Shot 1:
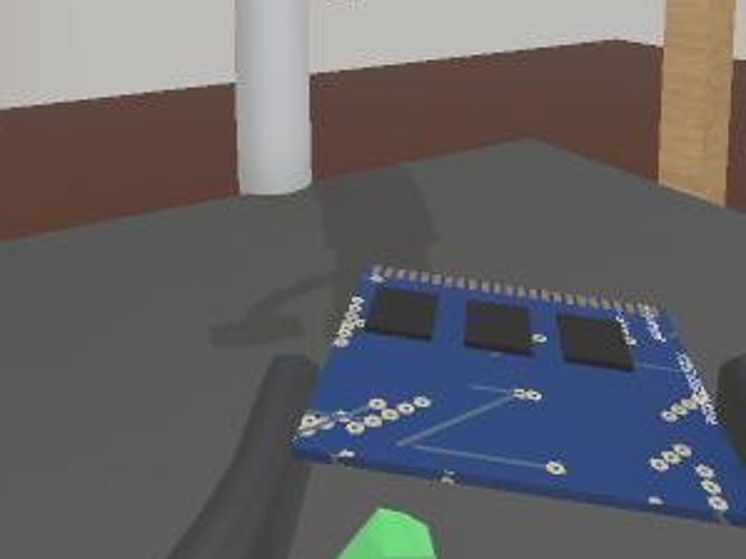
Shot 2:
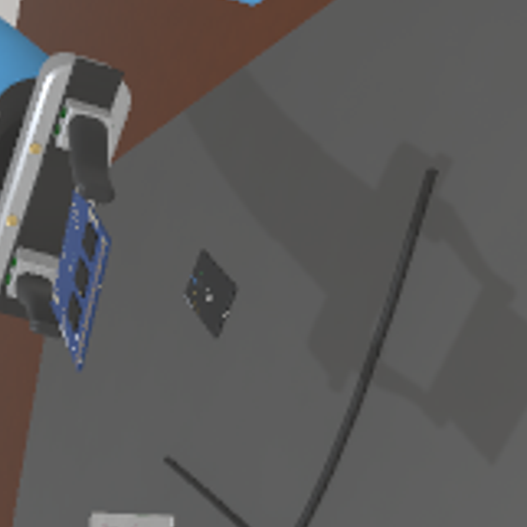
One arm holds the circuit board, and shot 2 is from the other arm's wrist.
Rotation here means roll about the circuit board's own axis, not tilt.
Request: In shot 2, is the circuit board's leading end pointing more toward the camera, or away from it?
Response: toward
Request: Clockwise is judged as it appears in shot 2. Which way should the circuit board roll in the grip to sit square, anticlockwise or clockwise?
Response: clockwise
